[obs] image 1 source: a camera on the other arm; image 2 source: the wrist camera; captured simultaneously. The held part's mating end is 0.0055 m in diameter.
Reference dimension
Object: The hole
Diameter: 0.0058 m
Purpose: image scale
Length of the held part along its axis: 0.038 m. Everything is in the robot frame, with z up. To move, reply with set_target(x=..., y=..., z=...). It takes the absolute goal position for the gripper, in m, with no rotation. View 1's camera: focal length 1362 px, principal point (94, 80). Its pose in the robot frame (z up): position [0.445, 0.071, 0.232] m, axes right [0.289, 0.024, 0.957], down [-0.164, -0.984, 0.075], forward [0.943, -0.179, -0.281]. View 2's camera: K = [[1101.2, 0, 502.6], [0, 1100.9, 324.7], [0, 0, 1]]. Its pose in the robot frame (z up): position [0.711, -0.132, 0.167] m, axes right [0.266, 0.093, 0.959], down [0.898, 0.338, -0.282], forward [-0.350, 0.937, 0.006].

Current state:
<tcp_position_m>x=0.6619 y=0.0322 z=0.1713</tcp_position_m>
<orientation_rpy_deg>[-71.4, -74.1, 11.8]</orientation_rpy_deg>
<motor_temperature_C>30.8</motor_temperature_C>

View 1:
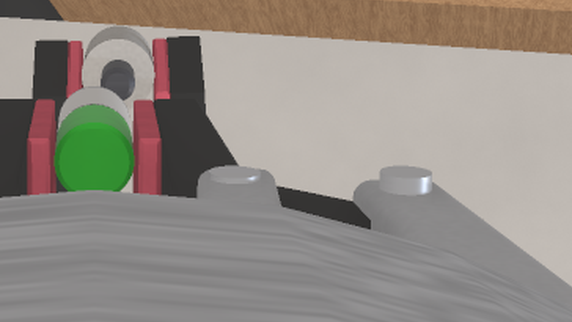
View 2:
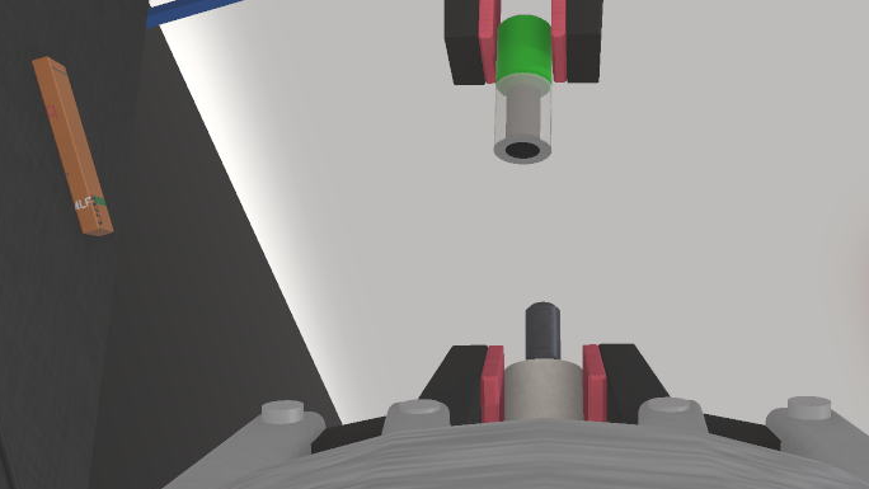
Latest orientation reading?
[-71.4, -74.1, 11.8]

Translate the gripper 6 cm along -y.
set_target(x=0.6619, y=-0.0278, z=0.1713)

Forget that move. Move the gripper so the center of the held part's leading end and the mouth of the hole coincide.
set_target(x=0.6339, y=0.0323, z=0.1759)
